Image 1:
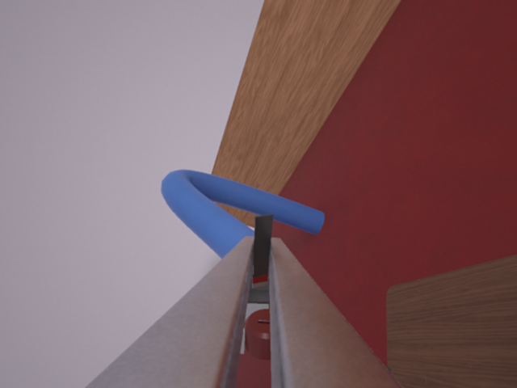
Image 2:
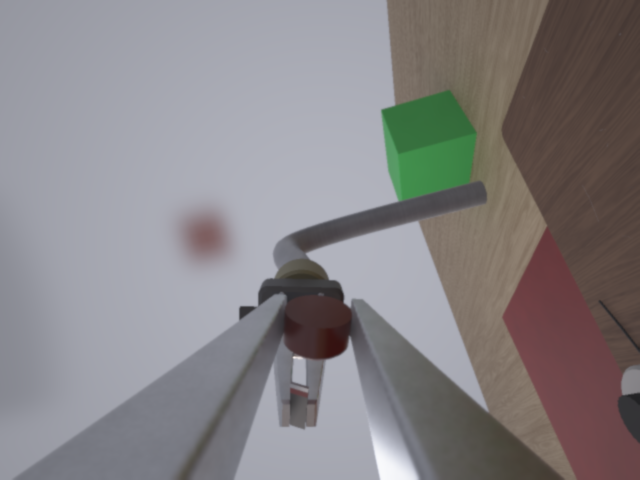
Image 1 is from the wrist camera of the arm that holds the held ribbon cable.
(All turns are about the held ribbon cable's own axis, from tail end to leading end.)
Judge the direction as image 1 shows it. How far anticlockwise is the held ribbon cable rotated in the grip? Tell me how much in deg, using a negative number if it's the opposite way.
17
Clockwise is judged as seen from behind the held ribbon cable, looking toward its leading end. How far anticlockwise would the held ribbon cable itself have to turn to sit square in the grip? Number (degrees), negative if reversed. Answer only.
-17
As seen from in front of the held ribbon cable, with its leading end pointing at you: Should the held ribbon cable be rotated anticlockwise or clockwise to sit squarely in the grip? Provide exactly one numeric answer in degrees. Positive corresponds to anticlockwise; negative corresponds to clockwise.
17
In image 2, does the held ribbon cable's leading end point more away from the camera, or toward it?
Toward
